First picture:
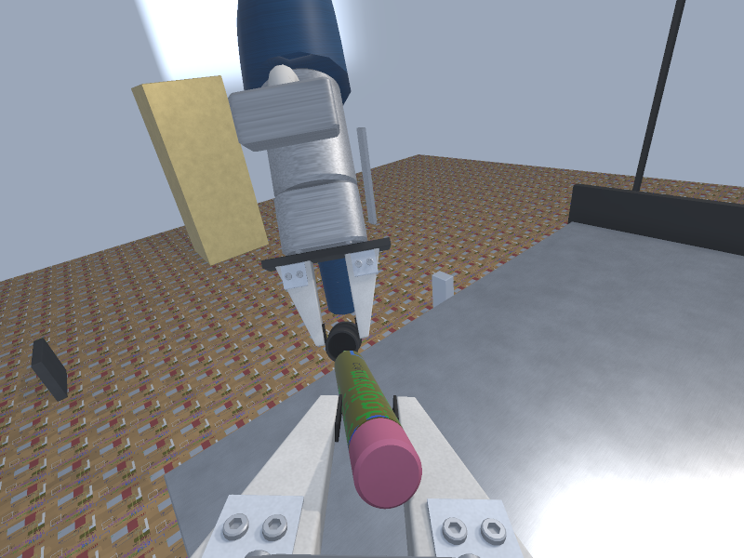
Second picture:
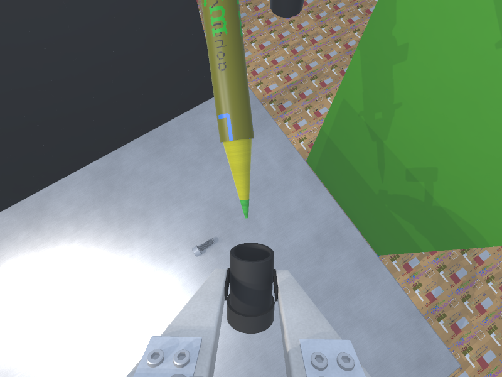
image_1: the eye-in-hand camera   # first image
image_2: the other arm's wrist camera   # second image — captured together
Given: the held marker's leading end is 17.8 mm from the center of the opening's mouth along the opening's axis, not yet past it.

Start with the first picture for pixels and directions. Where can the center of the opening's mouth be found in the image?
(341, 346)
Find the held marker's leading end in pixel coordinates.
(344, 351)
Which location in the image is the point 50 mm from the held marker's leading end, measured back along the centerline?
(351, 371)
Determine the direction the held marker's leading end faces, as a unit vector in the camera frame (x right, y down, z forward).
[-0.14, 0.01, 0.99]
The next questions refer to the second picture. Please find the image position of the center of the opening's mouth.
(252, 251)
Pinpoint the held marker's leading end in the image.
(246, 217)
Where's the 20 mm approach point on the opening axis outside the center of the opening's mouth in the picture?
(253, 213)
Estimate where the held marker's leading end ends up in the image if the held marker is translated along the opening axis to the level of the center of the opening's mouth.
(246, 251)
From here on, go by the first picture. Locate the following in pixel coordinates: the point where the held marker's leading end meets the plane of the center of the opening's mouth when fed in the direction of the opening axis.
(346, 346)
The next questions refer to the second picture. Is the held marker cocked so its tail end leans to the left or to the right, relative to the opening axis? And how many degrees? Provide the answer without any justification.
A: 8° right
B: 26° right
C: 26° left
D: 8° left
D
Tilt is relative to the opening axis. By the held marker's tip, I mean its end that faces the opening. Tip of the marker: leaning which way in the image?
Right
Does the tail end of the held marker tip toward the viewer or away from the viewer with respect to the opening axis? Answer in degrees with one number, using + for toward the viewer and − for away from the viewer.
-1
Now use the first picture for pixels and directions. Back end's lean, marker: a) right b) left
a
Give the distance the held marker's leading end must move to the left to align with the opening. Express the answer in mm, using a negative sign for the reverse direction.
3.1
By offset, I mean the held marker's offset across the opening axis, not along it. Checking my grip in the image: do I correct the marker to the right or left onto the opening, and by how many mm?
Left, 3.1 mm
